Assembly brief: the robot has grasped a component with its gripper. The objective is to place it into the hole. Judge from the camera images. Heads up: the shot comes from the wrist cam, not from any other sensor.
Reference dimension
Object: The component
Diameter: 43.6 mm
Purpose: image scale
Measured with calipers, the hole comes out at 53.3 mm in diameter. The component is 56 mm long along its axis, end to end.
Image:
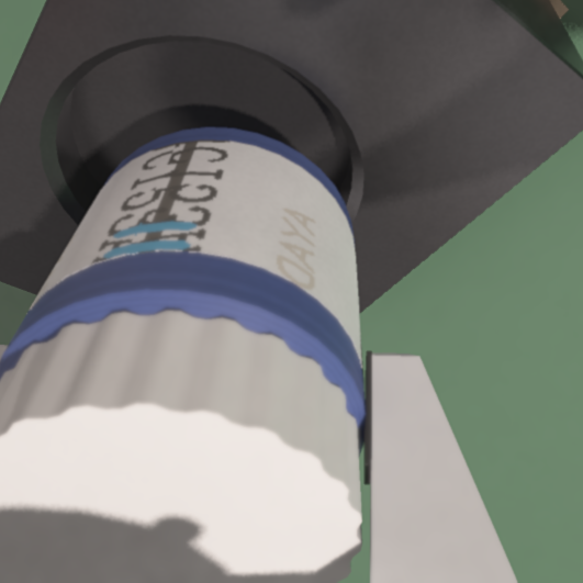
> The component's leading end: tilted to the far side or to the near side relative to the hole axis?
far side
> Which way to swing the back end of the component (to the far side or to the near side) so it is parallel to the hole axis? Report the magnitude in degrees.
11 degrees to the far side
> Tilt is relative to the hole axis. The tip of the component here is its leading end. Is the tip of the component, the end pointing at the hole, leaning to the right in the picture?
Yes
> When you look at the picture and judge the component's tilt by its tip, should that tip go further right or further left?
The tip should go further left.
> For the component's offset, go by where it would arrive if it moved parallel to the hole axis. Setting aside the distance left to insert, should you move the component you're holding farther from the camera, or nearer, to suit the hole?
Nearer
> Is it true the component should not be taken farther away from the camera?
Yes
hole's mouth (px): (208, 182)
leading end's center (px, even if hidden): (229, 239)
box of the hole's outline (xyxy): [52, 47, 352, 278]
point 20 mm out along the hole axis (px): (191, 261)
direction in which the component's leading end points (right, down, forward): [-0.05, -0.57, 0.82]
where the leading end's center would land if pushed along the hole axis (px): (235, 195)
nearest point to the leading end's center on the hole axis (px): (199, 225)
